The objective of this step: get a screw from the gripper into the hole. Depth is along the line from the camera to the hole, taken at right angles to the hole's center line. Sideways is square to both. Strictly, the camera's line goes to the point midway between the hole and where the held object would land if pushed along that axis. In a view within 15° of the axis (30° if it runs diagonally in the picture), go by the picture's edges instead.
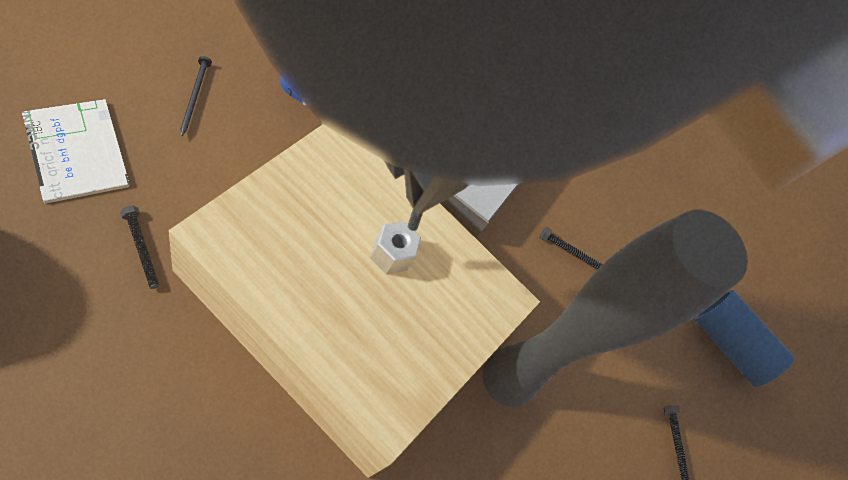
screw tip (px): (412, 227)
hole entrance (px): (400, 240)
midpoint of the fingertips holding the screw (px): (424, 175)
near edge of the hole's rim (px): (396, 246)
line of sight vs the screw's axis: 43°
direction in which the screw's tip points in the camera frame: [-0.23, 0.63, 0.74]
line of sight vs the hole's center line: 29°
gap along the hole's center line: 0.0067 m
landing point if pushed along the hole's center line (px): (406, 237)
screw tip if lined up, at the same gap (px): (406, 229)
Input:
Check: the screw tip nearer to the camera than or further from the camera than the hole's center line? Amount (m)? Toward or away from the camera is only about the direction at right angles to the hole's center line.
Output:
further, 0.0016 m
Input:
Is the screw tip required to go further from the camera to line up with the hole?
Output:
no
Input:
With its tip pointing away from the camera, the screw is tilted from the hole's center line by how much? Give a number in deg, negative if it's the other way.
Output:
-12
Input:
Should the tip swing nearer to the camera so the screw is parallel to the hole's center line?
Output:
no
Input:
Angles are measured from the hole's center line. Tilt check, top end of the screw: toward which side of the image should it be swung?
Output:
Right
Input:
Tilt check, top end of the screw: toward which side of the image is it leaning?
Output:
Left
